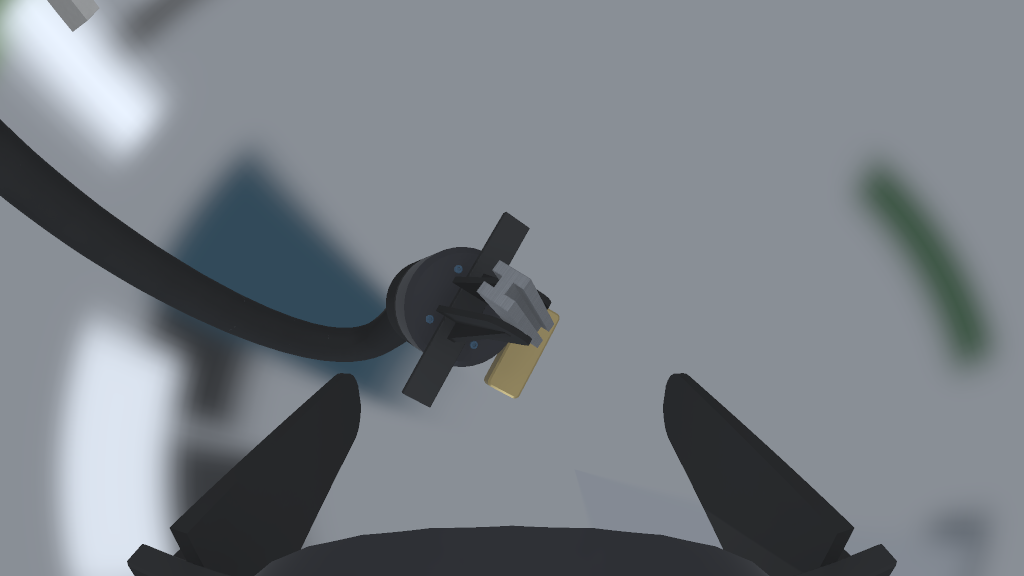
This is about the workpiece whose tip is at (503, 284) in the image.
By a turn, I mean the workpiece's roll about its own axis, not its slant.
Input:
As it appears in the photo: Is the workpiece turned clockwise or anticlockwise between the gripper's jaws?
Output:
clockwise
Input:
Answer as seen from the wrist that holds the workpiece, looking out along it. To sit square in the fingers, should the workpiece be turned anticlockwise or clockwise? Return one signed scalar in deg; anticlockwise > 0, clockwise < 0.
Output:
-8
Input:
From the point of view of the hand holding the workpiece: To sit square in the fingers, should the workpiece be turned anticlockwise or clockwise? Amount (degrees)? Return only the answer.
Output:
clockwise, 8 degrees
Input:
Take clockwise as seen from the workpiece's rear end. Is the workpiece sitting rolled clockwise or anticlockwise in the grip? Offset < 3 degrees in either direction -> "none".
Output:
anticlockwise
